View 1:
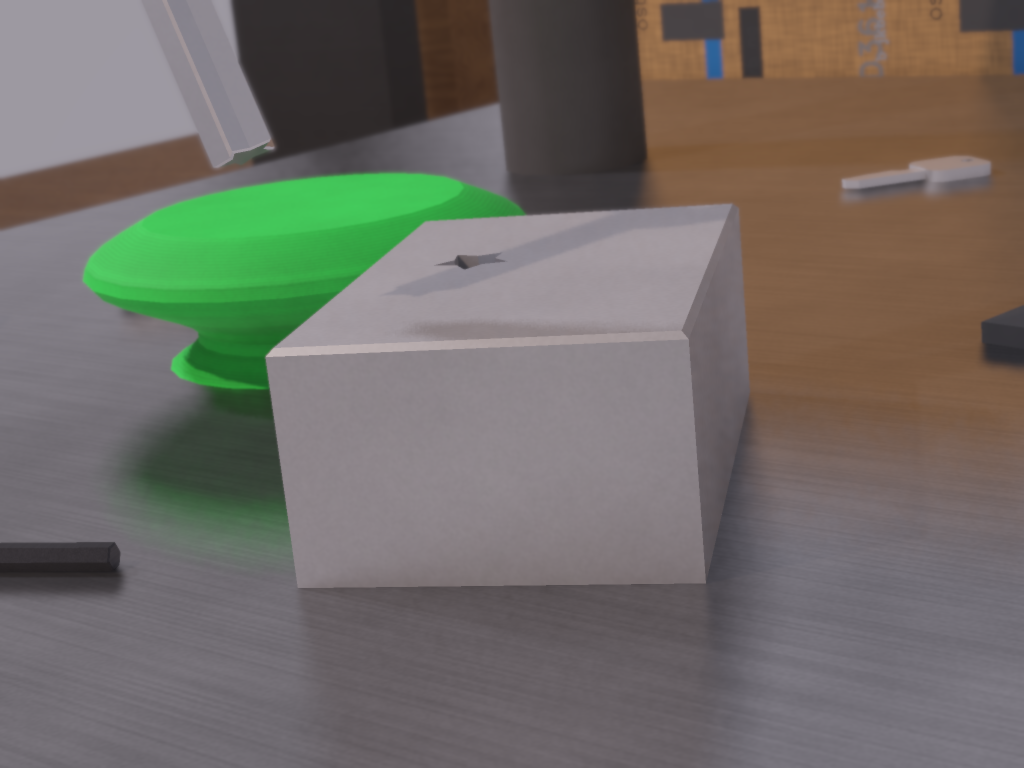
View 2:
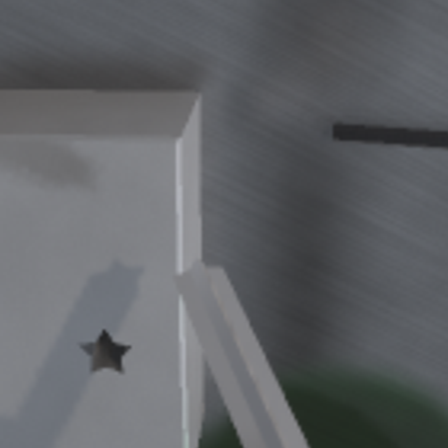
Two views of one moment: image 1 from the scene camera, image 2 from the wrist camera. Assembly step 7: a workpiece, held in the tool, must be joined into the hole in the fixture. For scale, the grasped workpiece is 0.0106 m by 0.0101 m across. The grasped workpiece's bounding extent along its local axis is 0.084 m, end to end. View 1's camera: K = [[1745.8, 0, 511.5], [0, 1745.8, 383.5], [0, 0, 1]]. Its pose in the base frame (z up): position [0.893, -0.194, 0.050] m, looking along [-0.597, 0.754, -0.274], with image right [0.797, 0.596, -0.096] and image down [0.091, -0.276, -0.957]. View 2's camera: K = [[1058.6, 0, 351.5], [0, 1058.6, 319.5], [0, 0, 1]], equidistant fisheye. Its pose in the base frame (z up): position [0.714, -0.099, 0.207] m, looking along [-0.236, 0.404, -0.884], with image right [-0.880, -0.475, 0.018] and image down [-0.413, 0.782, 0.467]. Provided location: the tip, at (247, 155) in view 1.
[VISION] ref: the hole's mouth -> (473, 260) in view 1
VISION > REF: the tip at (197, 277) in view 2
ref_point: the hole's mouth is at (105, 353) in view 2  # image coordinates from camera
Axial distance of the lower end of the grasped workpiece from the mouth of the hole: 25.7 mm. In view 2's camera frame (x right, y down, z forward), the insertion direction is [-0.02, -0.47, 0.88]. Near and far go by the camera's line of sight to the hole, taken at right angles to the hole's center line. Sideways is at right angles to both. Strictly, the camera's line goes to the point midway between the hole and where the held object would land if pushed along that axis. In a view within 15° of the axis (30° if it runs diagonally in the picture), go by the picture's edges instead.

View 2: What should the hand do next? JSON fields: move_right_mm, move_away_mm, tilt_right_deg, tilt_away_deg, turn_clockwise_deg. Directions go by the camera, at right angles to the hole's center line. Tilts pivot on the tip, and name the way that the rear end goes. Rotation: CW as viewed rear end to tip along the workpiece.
{"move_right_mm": -14.0, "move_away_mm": 40.1, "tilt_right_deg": -25, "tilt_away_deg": -7, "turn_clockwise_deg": 1}
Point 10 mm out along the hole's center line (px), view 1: (467, 204)
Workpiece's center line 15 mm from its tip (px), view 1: (209, 68)
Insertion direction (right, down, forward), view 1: [0.10, 0.96, 0.27]
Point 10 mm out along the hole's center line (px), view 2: (98, 374)
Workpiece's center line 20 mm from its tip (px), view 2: (225, 341)
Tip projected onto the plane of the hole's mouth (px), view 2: (210, 228)
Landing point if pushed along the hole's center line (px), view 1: (269, 316)

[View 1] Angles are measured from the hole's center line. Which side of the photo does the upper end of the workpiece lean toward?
The left.

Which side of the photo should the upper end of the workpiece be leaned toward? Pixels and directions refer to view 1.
The right.

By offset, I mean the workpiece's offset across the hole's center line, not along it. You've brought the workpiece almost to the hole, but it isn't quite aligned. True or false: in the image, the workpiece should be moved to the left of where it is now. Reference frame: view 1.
False
